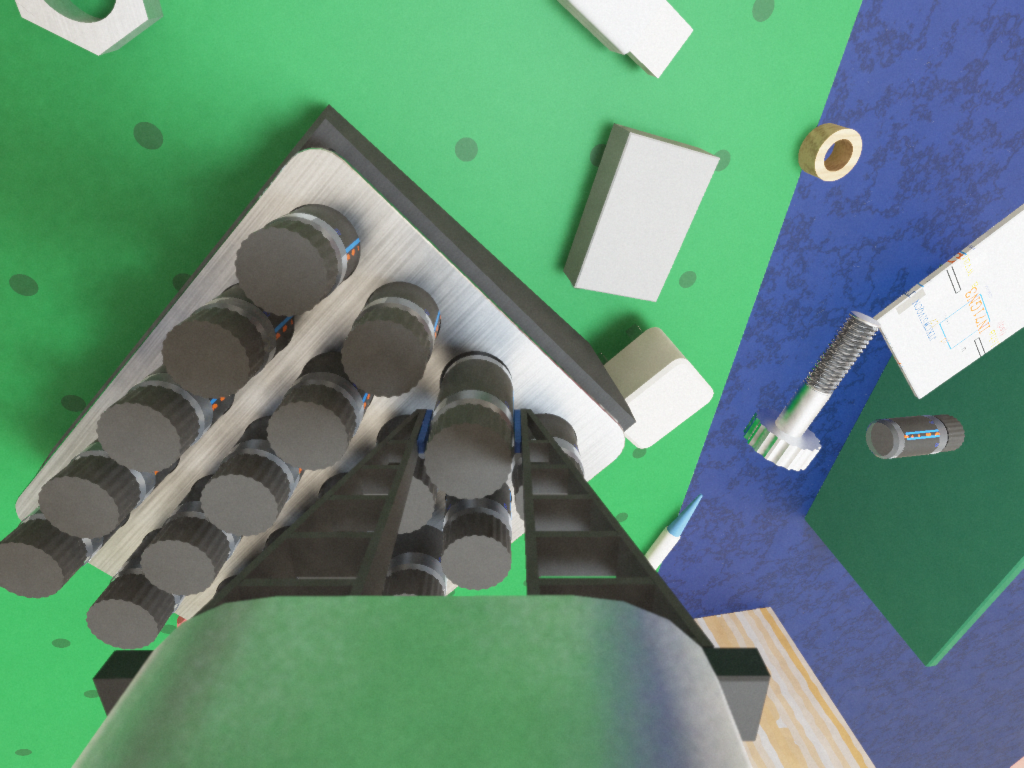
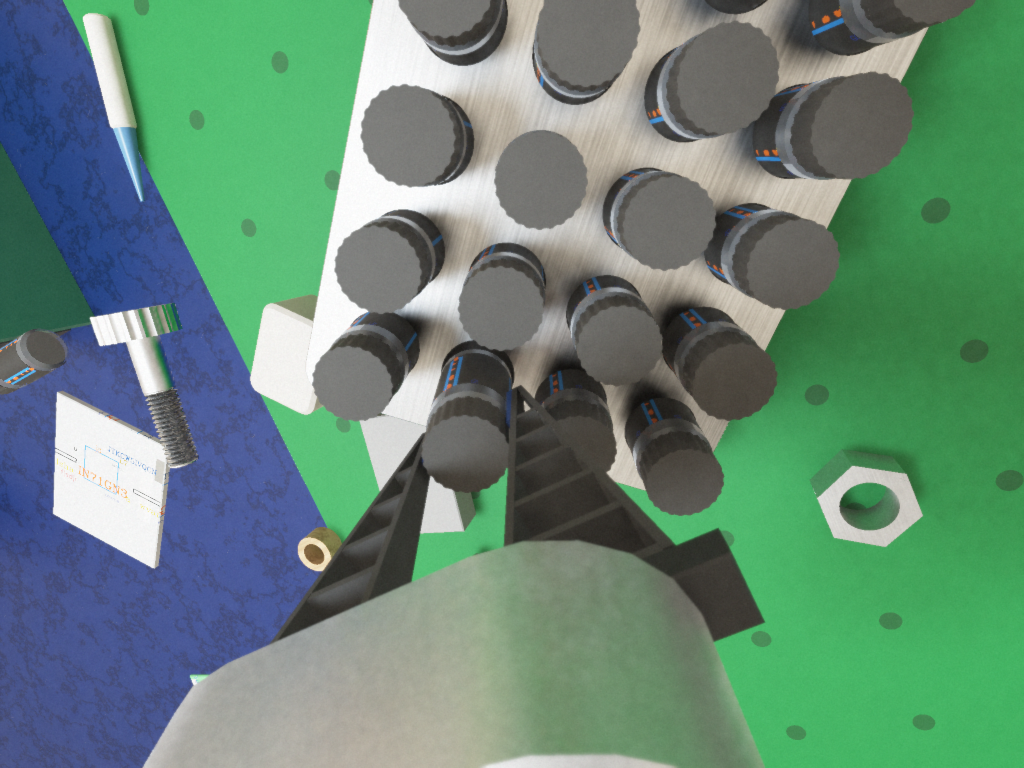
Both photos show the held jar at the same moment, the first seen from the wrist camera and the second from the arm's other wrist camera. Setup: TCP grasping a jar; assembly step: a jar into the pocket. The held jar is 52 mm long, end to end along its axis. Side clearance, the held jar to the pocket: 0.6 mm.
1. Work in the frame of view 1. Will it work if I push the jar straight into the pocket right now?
Not yet. Move the jar 1 mm left and 1 mm farther from the camera. Then slide it straight in.
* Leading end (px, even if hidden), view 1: (477, 386)
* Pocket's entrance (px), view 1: (476, 385)
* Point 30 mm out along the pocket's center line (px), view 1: (473, 425)
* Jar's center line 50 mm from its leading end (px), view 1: (468, 458)
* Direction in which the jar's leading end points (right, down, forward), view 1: [0.00, -0.38, 0.92]
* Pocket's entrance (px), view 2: (477, 375)
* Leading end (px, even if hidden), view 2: (476, 381)
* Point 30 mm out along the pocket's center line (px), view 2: (468, 410)
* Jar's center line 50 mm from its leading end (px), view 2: (466, 451)
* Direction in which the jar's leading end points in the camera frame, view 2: [0.00, -0.38, 0.92]
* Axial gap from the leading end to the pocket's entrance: 3 mm
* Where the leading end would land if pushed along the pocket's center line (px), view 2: (477, 377)
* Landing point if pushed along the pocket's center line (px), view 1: (478, 383)
